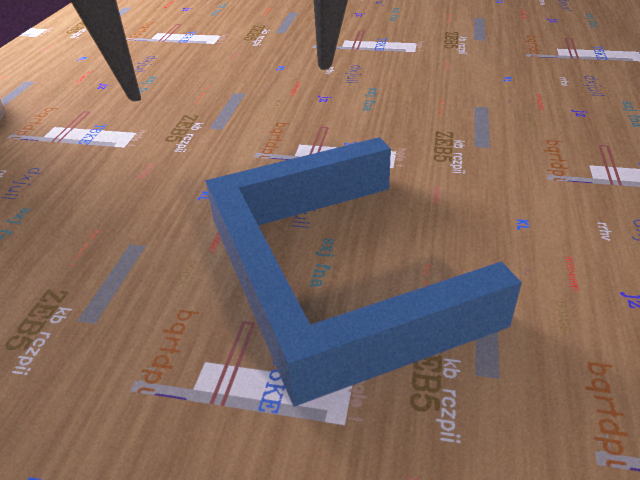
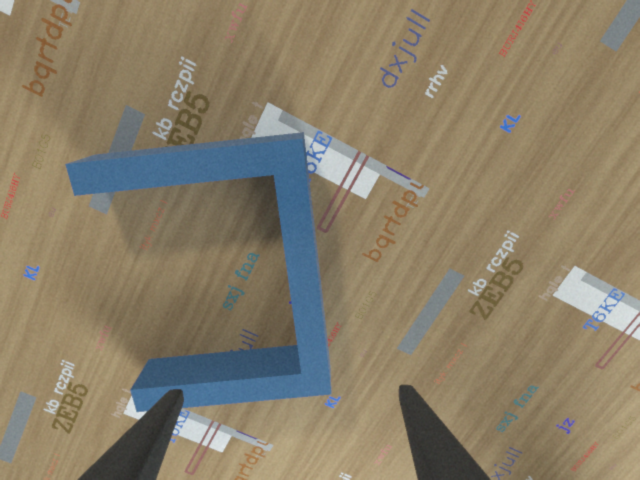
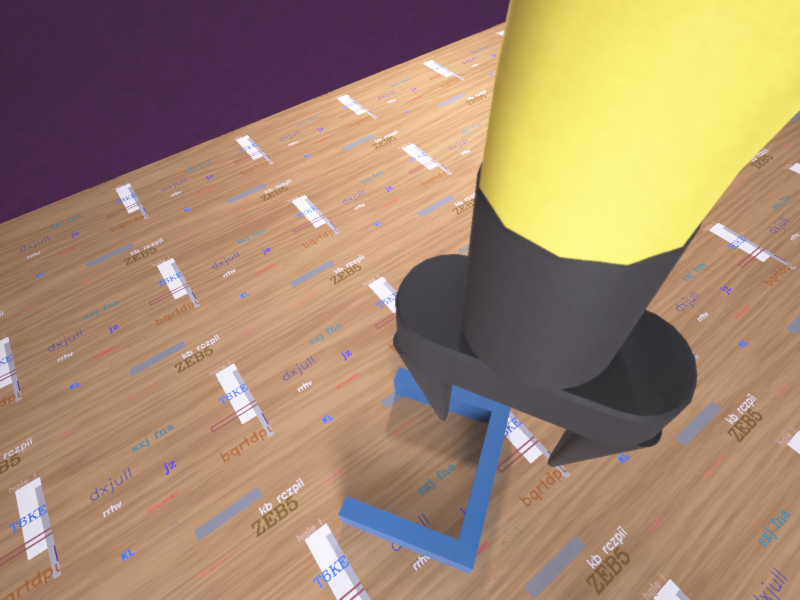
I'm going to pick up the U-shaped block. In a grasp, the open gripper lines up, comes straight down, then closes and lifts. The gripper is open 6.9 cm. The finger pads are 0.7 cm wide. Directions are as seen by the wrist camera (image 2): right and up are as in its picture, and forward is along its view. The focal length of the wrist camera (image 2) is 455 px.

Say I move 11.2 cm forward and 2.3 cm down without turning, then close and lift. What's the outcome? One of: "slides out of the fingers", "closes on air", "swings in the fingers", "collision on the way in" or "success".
collision on the way in

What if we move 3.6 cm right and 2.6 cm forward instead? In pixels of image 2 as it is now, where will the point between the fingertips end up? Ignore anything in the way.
[391, 370]

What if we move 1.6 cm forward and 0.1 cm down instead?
[293, 380]

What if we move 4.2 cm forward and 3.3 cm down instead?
[297, 439]
